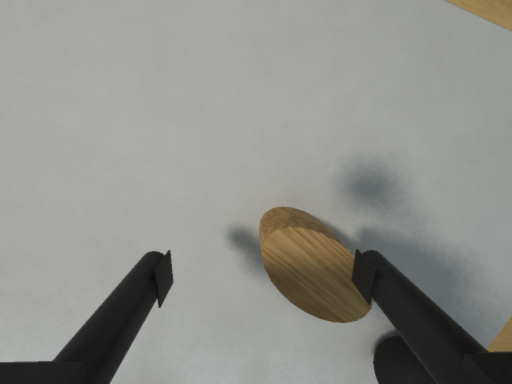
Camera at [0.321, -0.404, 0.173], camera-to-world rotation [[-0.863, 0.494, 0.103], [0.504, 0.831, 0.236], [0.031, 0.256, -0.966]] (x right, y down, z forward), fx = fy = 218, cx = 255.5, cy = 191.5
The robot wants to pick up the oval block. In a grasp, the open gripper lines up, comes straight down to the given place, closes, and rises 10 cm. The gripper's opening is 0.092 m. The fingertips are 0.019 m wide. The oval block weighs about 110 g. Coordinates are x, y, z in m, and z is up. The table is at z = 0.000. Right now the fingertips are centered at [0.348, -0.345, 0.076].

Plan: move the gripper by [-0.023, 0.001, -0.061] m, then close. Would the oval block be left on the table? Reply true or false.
true
